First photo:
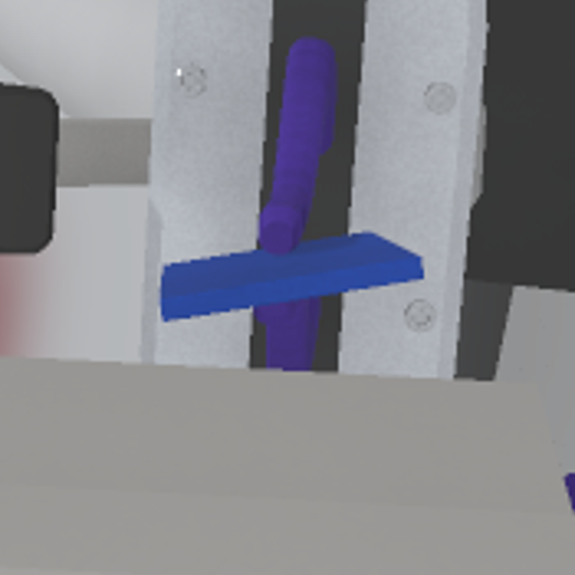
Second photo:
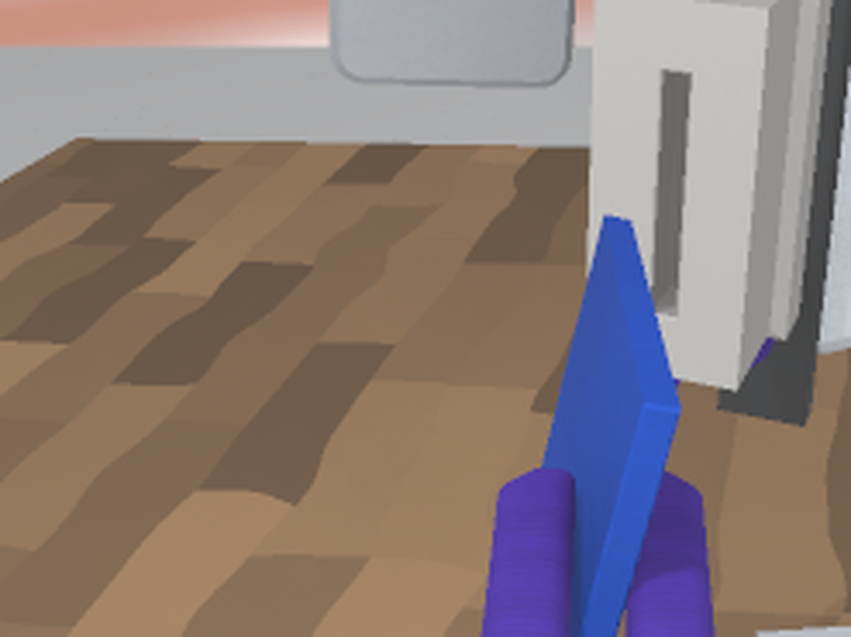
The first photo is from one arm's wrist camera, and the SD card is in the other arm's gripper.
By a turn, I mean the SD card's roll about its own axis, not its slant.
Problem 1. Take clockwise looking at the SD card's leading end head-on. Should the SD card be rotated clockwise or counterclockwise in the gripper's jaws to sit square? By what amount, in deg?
13° clockwise
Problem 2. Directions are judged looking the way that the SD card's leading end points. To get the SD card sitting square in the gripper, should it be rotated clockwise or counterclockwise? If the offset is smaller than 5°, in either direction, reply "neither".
Counterclockwise
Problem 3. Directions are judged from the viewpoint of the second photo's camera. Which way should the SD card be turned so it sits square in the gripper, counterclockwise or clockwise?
Counterclockwise
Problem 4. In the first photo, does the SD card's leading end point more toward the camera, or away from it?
Toward
